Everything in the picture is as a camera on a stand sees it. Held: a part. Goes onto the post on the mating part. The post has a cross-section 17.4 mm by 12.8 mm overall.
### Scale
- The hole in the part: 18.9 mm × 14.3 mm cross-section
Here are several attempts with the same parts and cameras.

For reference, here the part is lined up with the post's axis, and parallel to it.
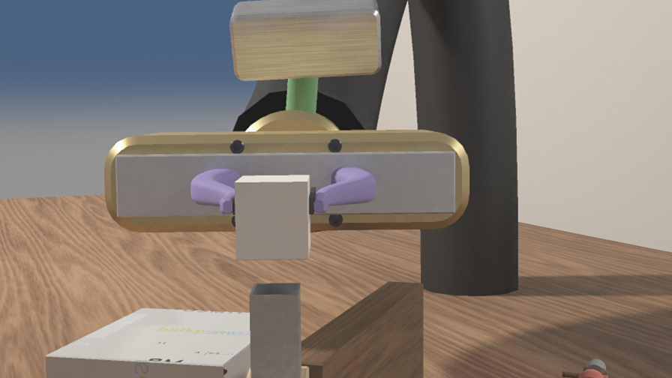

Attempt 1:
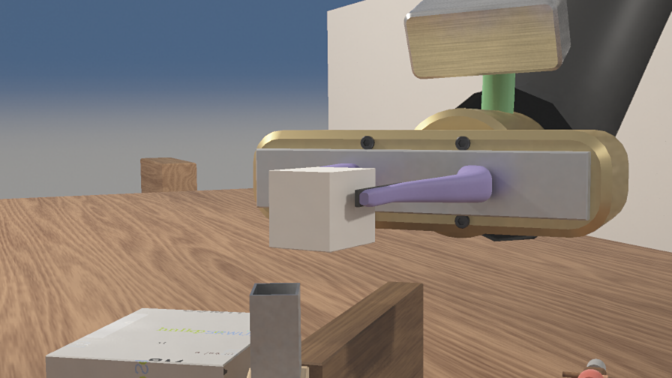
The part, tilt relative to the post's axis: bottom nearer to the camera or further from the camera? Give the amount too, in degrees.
Nearer, 1°
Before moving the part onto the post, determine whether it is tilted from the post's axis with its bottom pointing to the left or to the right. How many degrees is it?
Left, 1°
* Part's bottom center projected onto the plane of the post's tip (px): [323, 290]
